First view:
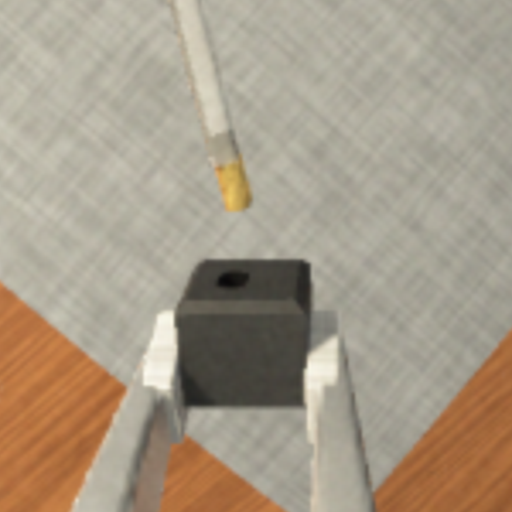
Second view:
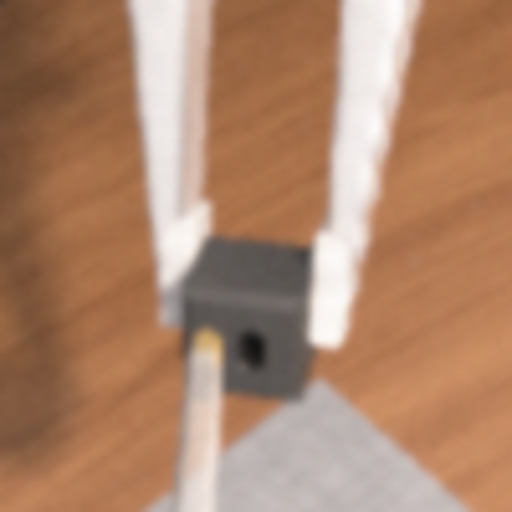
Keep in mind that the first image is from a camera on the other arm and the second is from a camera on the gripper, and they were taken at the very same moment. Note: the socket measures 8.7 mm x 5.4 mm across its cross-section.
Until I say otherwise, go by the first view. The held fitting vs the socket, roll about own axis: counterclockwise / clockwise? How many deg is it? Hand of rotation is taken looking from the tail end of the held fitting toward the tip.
Can't tell exactly from this view: probably between 1° clockwise and 33° counterclockwise. I'd look again from closer, or from another side.
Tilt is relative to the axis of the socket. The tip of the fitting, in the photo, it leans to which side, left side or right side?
right
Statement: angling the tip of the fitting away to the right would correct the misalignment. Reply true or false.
false
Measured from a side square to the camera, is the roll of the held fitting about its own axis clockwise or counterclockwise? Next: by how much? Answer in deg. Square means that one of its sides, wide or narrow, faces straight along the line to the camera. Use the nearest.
Unclear from this view: probably between 23° clockwise and 12° counterclockwise. I'd look again from closer, or from another side.
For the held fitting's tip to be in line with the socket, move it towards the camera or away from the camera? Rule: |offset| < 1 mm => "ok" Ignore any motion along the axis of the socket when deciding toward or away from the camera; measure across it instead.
Away
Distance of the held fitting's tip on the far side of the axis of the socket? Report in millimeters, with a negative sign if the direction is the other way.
-12.9
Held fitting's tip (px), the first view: [239, 203]
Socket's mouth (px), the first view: [233, 279]
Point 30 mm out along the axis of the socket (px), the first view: [223, 118]
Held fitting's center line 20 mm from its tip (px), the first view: [209, 87]
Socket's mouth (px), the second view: [252, 351]
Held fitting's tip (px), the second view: [207, 349]
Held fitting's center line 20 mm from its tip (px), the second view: [200, 415]
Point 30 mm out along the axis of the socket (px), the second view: [215, 452]
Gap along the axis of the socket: 18.4 mm
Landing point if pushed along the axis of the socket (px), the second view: [231, 291]
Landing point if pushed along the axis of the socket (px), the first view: [246, 306]
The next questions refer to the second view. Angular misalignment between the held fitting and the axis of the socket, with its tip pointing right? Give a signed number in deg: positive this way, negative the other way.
-9
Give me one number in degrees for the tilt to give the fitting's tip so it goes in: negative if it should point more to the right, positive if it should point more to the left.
-9°
